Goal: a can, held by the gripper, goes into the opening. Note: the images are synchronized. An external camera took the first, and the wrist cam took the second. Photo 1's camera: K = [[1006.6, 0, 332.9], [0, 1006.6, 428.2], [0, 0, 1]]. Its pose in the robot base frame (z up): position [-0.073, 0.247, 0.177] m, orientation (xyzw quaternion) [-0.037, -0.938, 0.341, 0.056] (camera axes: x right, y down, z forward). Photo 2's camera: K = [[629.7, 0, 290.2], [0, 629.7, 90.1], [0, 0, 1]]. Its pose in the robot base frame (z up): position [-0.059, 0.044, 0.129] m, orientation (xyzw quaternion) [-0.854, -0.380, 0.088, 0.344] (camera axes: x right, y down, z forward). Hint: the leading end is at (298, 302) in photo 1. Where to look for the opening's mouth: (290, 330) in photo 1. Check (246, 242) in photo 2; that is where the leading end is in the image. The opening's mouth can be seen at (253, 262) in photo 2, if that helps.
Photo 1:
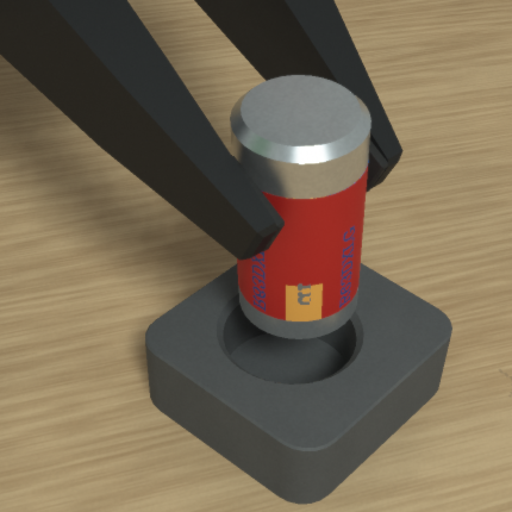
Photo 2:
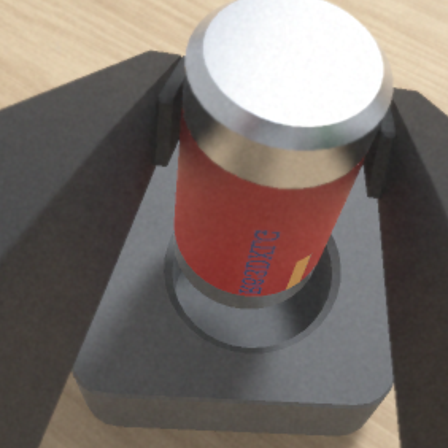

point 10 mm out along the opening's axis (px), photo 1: (292, 297)
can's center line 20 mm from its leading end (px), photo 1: (299, 232)
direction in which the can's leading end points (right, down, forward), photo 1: [-0.04, 0.61, 0.79]
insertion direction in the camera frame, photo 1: [-0.08, 0.64, 0.76]
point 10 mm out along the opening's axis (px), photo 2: (257, 237)
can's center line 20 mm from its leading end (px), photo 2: (261, 182)
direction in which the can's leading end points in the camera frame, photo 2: [-0.17, 0.64, 0.75]
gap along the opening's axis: 7.4 mm
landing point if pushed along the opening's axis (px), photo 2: (244, 261)
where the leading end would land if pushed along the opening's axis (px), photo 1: (296, 326)
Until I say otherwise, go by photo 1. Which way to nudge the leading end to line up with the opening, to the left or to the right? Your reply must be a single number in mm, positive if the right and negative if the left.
-1.3
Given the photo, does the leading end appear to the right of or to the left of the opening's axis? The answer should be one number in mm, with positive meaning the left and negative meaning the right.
-1.3
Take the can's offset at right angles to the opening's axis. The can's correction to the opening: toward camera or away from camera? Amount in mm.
Toward camera, 1.3 mm.
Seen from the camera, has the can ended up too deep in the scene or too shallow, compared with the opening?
Too deep
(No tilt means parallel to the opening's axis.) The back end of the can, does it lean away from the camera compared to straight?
No
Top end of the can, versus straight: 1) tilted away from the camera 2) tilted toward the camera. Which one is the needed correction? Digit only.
1
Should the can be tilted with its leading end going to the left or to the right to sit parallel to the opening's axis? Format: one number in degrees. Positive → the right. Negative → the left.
-2
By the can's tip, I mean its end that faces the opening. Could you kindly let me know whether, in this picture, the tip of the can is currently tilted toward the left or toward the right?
The tip is tilted toward the right.
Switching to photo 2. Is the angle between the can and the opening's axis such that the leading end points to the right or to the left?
left
